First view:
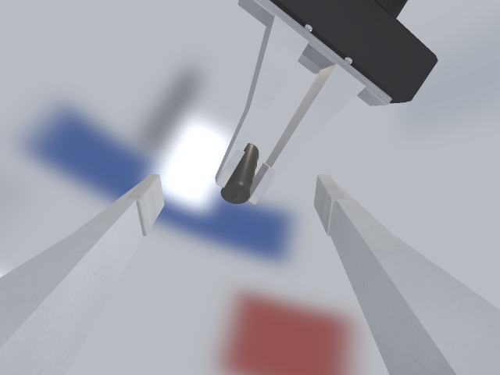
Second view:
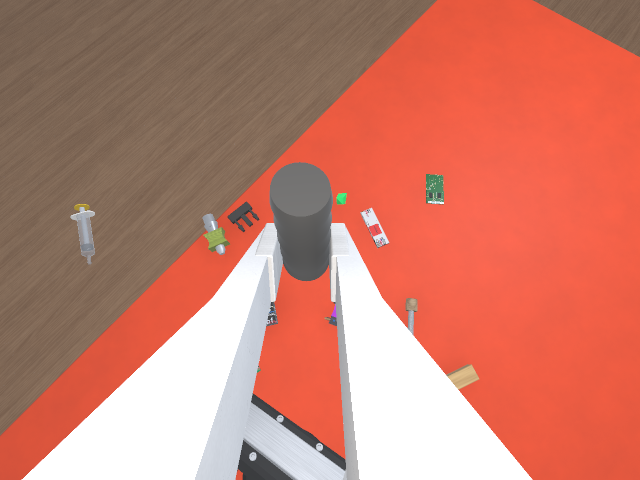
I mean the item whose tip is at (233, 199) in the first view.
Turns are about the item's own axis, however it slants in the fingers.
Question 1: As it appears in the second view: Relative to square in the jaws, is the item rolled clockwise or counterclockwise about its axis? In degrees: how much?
11 degrees counterclockwise
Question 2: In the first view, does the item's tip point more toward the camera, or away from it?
toward
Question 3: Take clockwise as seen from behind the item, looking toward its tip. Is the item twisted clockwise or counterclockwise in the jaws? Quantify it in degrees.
11 degrees counterclockwise
